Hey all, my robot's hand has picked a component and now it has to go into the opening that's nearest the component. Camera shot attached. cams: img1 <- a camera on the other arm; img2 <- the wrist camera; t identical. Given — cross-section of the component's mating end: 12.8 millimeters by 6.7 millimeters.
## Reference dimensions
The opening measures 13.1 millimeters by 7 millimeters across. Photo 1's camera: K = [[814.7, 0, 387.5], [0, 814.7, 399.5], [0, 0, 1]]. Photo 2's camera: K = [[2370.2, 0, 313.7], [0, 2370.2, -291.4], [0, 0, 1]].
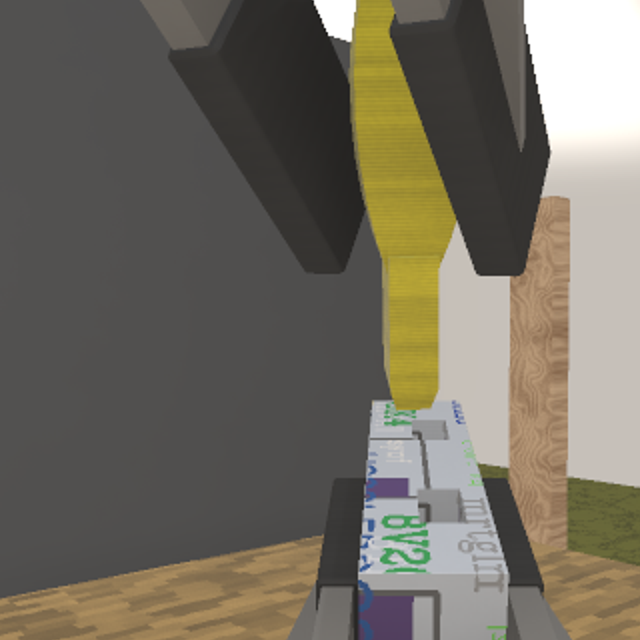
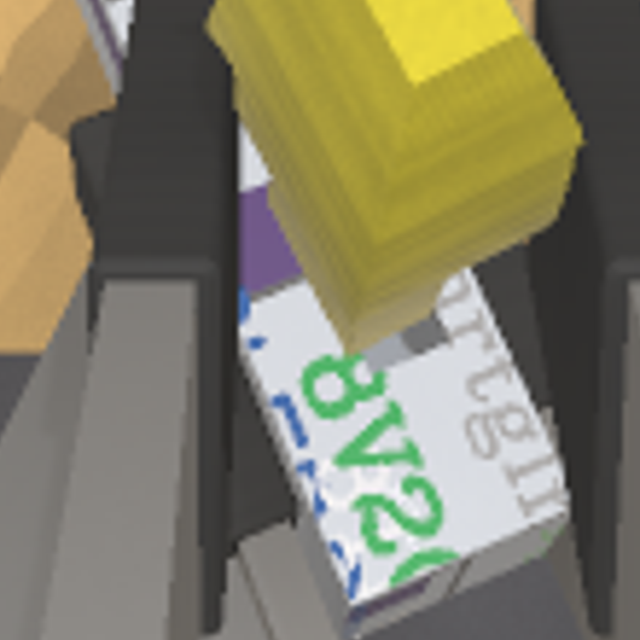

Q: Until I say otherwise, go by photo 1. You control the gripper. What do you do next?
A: Swing the component's rear end 4 deg farther from the camera, pivoting on its tip. Twist it 5 deg clockwise, as seen from its rear end. Move the component 4.8 mm right and 2.2 mm farther from the camera. Then slide it straight in.

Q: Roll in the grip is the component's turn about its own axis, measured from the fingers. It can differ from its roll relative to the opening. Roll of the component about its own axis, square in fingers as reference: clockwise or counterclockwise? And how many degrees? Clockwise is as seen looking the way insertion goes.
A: Counterclockwise, 28 deg
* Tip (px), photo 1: (410, 398)
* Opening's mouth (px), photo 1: (440, 504)
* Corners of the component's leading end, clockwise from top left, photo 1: (391, 389), (422, 387), (430, 409), (396, 410)
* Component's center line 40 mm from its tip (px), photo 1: (408, 109)
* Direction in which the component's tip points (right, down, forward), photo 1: [0.02, 0.94, 0.34]
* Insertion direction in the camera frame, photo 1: [0.00, 0.96, 0.28]
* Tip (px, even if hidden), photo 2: (344, 267)
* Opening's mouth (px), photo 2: (377, 284)
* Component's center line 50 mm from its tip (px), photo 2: (403, 72)
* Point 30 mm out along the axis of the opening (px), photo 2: (405, 167)
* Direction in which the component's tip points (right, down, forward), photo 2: [-0.05, 0.43, 0.90]
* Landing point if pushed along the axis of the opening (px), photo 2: (332, 329)
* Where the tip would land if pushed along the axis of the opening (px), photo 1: (409, 510)

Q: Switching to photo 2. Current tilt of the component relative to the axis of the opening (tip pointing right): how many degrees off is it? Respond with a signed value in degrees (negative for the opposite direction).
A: -2
